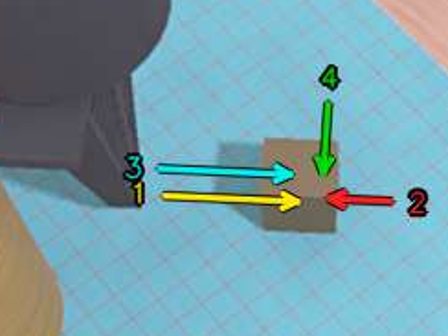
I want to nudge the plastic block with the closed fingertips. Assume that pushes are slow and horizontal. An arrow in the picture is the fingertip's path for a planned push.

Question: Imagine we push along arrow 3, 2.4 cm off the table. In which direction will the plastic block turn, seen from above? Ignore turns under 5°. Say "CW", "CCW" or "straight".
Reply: straight
